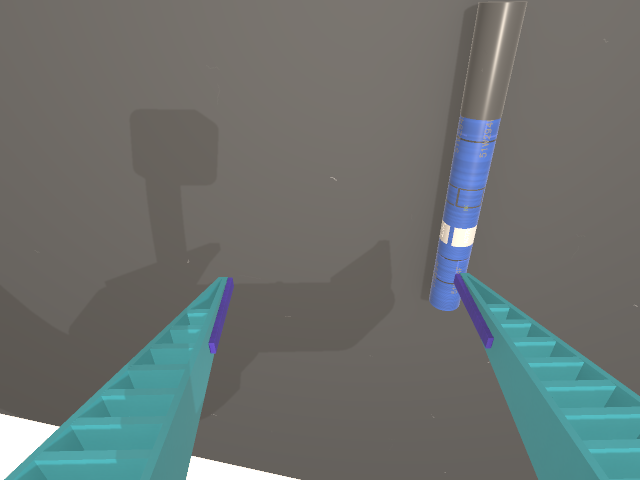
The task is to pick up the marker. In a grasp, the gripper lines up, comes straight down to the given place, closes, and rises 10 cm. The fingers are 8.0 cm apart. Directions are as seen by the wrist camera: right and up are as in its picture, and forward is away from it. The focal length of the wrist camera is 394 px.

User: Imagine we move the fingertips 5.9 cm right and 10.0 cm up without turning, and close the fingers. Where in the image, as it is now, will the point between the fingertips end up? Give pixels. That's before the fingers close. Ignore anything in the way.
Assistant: (506, 2)

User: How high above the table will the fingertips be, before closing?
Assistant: 0.7 cm

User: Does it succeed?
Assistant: Yes.

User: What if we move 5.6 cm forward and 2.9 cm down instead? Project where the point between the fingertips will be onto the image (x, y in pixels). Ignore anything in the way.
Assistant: (337, 326)

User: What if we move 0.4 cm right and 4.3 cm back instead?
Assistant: (371, 296)

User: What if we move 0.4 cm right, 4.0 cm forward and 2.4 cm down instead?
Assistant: (348, 321)

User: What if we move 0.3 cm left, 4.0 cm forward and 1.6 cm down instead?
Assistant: (333, 305)
